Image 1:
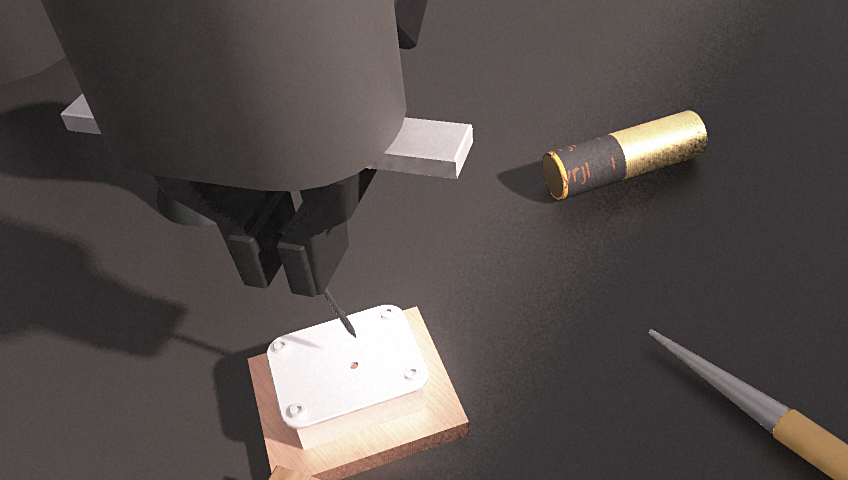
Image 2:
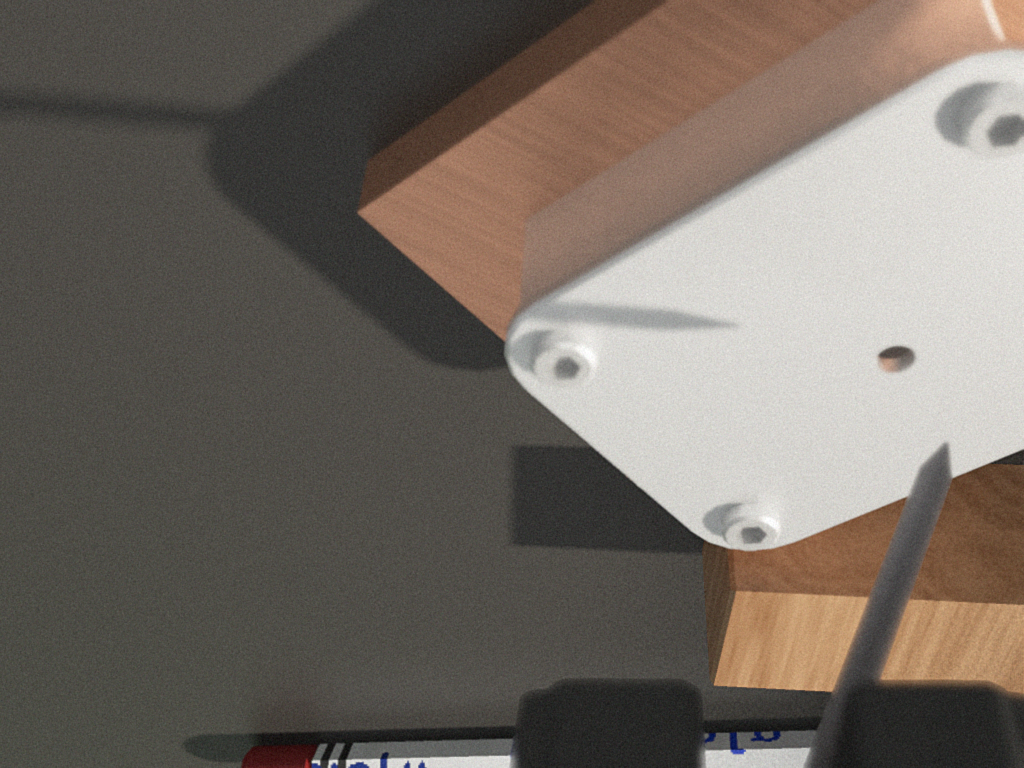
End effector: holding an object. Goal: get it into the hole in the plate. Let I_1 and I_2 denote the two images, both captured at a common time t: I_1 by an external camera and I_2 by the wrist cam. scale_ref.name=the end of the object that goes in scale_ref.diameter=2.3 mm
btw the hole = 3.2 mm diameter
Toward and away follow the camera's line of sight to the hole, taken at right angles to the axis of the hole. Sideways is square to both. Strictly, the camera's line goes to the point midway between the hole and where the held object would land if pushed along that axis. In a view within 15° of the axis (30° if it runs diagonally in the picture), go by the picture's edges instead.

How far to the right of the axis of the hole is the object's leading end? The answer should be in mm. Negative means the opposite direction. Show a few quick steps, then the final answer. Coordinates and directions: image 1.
Tip at (356, 338), hole at (353, 365)
Gap along the axis ≈ 11.1 mm
Pushed straight in, it lands at (361, 360)
Its miss has a component of 8.6 px to the right
Scale that way ≈ 3.1 px/mm
Offset = 8.6 / 3.1 = 2.8 mm
Answer: +2.8
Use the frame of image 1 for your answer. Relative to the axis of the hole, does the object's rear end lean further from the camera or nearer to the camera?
further
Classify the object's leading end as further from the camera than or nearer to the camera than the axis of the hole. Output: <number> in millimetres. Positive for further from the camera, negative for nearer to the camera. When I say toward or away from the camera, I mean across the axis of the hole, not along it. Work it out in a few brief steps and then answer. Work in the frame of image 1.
Image 1: tip at (356, 338), hole at (353, 365)
Image 2: tip at (946, 443), hole at (895, 359)
Let g be the gap along the axis, d the offset away from image 1's camera, and s the offset to the right in image 1
s ≈ 2.8 mm
In image 1 it looks 8.0 mm out along the axis: 0.63 g + 0.78 d - 0.01 s = 8.0
In image 2 it looks 6.7 mm out along the axis: 0.73 g - 0.66 d - 0.19 s = 6.7
Solving: g = 11.1 mm, d = 1.3 mm
Answer: +1.3
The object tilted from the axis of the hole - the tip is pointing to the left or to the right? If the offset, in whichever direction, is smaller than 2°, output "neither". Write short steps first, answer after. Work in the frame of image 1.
Tip at (356, 338)
30 mm back along its center line: (309, 265)
If it were straight, that would be at (341, 271)
The difference has a component of 30.2 px to the left
At about 3.43 px/mm, that's 30.2 / 3.43 = 8.8 mm
Its rear end leans asin(8.8 / 30) = 17° that way, so its tip points to the right
Answer: right
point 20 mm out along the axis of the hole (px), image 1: (344, 325)
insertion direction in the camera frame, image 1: [0.08, 0.72, 0.69]
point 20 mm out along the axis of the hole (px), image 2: (938, 565)
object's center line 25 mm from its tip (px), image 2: (848, 706)
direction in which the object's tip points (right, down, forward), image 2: [0.45, -0.60, 0.66]
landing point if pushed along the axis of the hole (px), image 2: (921, 336)
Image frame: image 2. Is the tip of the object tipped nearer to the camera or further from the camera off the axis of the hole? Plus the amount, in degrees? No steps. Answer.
further, 13°
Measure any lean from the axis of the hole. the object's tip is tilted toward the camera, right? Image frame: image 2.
no
